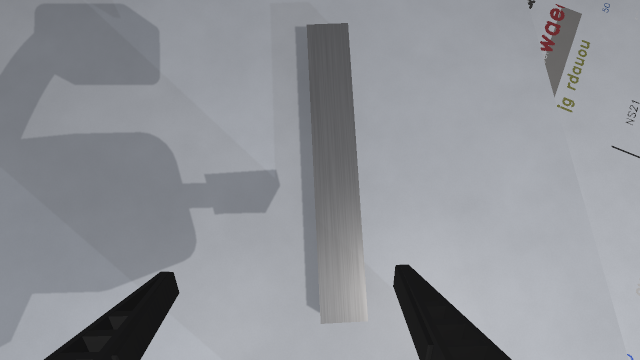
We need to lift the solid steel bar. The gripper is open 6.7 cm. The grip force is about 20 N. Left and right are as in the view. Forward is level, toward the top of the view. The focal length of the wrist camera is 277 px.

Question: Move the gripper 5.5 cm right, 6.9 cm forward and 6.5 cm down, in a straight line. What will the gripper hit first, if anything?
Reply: Nothing
